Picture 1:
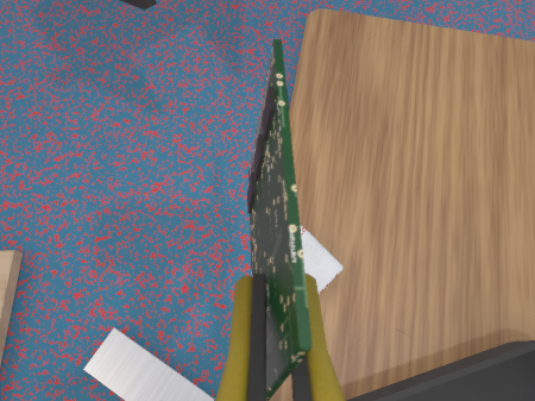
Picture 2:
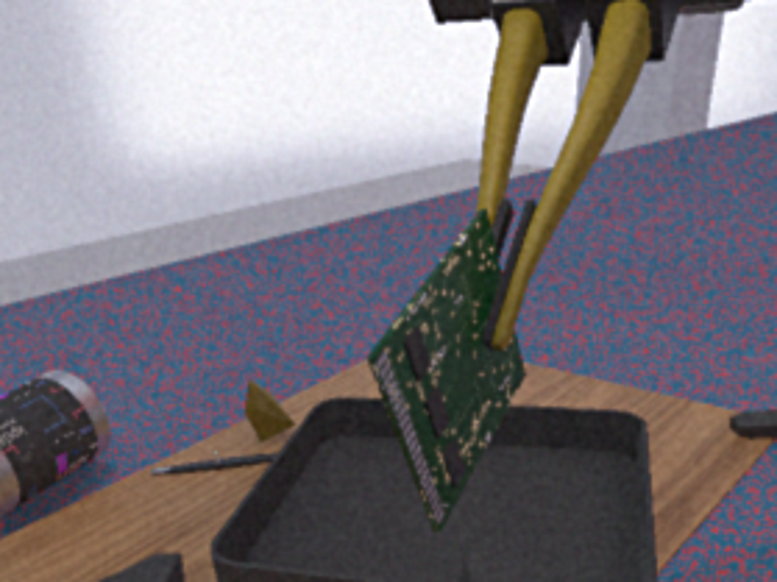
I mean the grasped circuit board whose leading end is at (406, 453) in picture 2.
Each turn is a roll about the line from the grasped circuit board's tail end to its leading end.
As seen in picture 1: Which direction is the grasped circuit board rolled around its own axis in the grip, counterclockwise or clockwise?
Clockwise
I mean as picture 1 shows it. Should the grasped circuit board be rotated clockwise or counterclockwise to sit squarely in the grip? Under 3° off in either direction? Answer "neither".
Counterclockwise
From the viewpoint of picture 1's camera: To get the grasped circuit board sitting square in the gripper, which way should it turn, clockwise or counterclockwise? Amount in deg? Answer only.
Counterclockwise, 9.7°
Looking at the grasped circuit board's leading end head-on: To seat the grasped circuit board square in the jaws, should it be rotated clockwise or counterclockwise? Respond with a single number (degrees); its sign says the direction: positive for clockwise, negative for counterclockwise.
9.7
